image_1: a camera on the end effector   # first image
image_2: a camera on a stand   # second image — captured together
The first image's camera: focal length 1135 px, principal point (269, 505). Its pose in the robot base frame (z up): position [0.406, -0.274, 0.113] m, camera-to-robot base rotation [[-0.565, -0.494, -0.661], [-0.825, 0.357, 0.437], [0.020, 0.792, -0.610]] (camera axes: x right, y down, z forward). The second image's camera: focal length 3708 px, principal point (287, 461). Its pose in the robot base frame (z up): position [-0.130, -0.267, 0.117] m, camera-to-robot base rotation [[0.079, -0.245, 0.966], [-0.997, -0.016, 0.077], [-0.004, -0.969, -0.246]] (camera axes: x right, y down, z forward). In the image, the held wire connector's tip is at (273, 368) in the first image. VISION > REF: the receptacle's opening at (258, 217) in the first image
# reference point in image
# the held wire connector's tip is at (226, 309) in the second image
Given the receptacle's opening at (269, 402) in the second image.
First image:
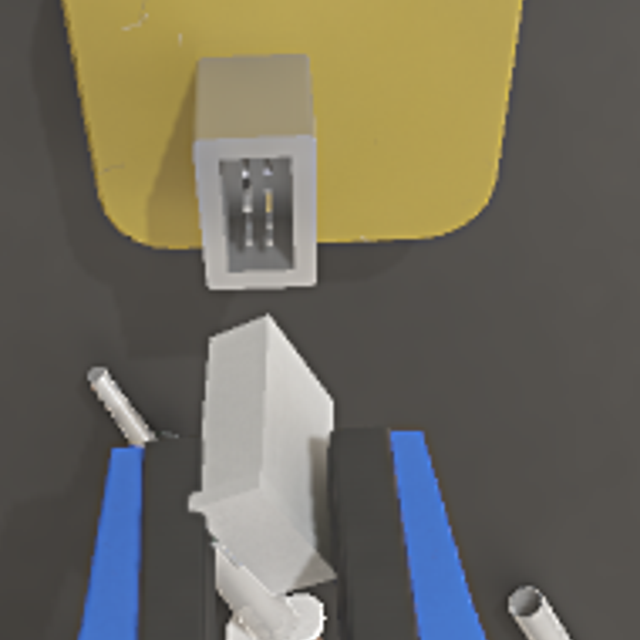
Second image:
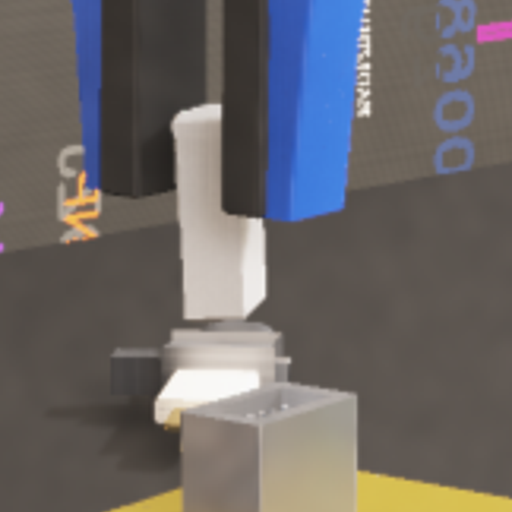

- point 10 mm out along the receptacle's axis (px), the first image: (259, 275)
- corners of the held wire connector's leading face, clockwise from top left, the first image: (210, 336), (268, 313), (332, 399), (277, 418)
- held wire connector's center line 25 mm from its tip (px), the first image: (266, 545)
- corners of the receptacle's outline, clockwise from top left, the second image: (206, 410), (281, 387), (331, 395), (256, 419)
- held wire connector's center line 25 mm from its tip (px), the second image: (217, 112)
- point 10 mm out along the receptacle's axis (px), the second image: (268, 327)
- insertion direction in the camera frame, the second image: [0.00, 0.97, 0.25]
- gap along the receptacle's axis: 14 mm
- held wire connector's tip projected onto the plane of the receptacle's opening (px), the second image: (227, 419)
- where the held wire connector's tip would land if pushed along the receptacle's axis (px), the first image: (270, 285)
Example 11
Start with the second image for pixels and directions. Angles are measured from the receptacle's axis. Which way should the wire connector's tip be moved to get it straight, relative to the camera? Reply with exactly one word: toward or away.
away
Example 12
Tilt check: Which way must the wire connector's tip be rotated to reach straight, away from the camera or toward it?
The tip must be rotated 2° away from the camera.
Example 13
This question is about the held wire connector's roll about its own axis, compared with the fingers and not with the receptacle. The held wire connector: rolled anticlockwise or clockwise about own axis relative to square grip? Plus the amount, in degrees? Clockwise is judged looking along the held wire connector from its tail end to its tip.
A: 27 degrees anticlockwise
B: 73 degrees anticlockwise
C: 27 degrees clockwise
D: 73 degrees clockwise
A
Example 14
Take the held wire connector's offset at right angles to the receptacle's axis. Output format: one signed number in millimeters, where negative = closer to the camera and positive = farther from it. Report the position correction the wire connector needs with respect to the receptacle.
9
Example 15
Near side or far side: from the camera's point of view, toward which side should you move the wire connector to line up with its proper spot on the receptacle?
Far side
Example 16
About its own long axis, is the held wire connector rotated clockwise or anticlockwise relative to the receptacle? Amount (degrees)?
anticlockwise, 27 degrees
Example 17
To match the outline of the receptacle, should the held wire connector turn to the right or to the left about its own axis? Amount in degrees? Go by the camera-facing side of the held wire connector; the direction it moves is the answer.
left, 27 degrees
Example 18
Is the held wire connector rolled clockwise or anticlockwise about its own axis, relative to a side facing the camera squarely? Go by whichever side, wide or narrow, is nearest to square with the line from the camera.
clockwise
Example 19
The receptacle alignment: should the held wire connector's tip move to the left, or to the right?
right
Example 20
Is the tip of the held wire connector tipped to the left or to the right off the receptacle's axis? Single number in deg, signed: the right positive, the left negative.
2
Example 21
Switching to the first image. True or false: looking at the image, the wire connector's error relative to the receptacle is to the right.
True
